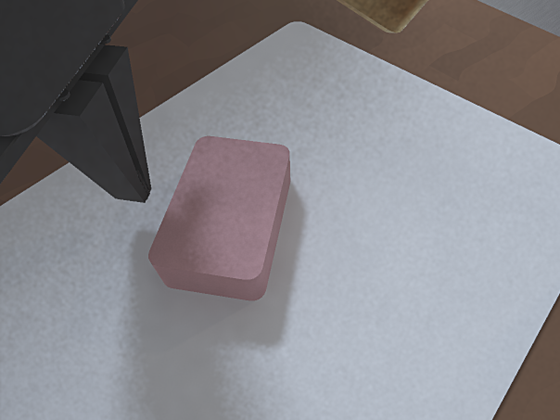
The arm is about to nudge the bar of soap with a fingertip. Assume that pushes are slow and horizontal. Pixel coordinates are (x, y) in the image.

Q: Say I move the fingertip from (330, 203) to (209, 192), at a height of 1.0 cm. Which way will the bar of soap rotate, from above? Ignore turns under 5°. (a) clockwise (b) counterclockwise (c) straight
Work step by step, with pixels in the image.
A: In the image, it goes mostly left.
The center of mass is at (228, 212).
The push's line passes above the center of mass.
Pushing left, above the center of mass, turns it counterclockwise.
Answer: b
